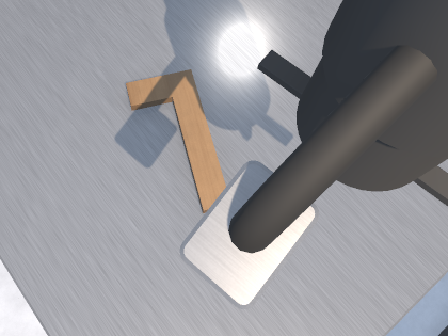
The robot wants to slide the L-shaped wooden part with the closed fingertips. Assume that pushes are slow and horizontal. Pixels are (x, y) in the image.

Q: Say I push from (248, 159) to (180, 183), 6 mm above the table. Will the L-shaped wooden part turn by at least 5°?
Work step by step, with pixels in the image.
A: In the image, it goes mostly left.
The center of mass is at (185, 126).
The push's line passes below the center of mass.
Pushing left, below the center of mass, turns it clockwise.
Answer: Yes
